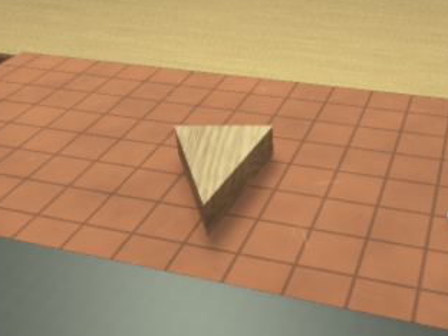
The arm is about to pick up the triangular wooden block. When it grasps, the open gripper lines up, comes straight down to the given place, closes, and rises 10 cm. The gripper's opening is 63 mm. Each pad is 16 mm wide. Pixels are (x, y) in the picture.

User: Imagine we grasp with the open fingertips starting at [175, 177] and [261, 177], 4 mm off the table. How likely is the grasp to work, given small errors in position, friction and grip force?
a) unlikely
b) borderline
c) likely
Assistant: c
